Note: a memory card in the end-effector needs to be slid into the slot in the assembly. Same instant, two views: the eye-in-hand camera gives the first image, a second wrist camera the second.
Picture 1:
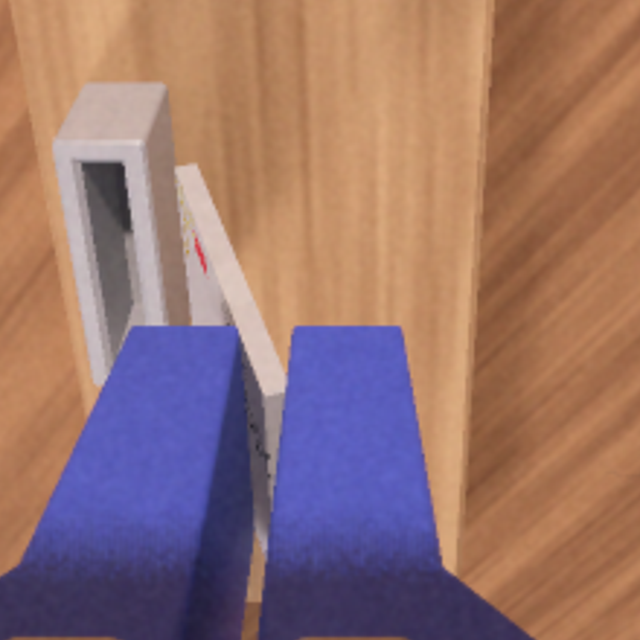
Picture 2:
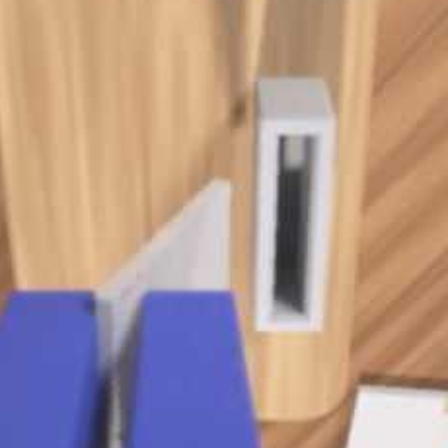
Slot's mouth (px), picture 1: [116, 273]
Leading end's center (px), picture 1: [195, 263]
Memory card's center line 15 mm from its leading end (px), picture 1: [231, 360]
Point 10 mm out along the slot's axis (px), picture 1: [96, 330]
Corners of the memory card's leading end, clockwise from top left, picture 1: [174, 166], [195, 162], [214, 348], [195, 352]
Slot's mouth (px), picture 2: [292, 232]
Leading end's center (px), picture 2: [221, 268]
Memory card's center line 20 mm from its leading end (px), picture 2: [158, 346]
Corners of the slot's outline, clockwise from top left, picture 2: [278, 137], [314, 137], [304, 317], [272, 317]
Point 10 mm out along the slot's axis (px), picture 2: [298, 273]
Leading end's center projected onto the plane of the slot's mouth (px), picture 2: [221, 255]
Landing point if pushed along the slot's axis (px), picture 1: [199, 246]

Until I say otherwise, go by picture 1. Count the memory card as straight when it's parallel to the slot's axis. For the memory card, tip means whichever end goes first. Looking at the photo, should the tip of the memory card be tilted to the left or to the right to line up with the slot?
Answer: To the right.

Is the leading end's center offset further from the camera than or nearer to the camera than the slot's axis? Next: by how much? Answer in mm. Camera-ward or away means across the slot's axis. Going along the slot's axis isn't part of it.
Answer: Nearer, 6.3 mm

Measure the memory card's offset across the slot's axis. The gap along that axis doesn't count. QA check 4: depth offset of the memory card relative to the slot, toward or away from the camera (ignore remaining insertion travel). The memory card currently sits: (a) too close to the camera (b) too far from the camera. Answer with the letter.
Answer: a

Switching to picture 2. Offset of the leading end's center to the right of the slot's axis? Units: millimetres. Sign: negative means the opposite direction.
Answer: -9.3

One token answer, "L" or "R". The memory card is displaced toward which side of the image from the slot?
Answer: L
